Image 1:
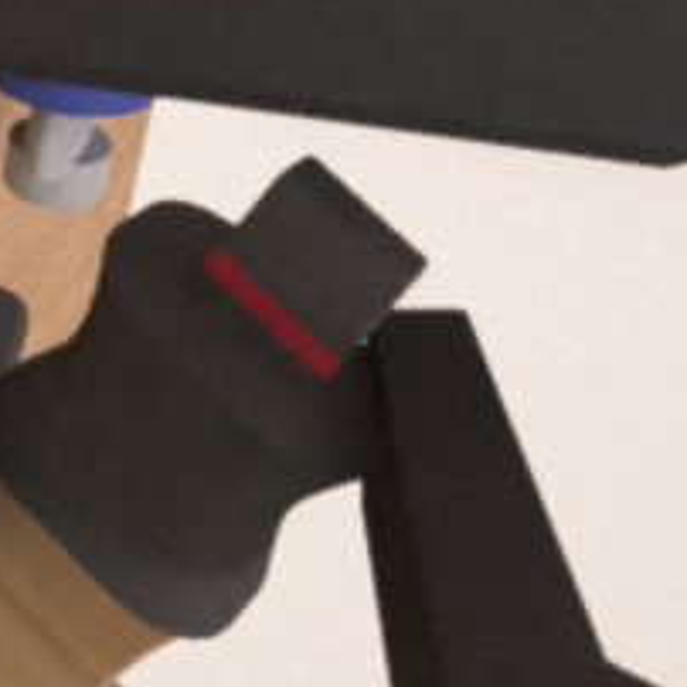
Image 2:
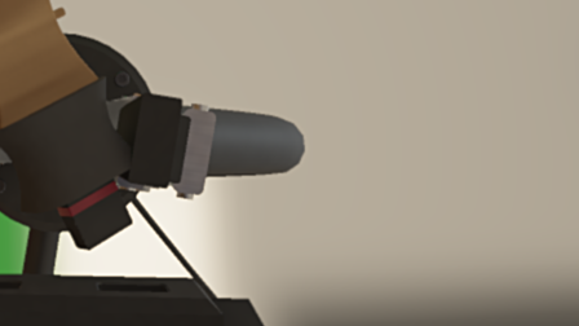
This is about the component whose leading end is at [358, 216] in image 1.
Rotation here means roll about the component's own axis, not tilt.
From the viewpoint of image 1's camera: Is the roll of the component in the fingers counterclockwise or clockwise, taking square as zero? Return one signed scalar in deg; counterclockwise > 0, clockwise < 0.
-29
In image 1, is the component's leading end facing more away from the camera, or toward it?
Toward
